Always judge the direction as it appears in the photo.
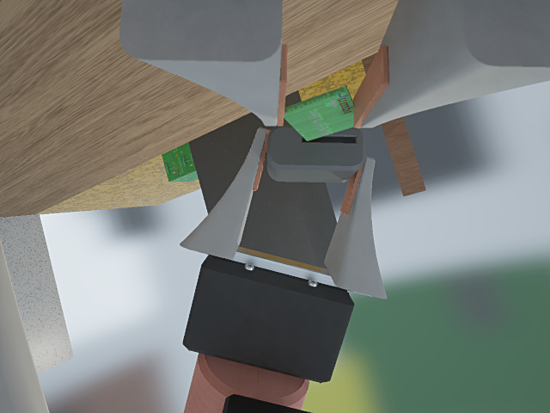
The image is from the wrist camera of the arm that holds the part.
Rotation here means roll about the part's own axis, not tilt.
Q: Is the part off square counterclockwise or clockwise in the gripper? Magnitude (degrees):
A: Counterclockwise, 11°

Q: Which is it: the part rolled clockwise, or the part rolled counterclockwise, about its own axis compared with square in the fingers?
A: Counterclockwise

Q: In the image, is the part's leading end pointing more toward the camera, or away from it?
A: Away
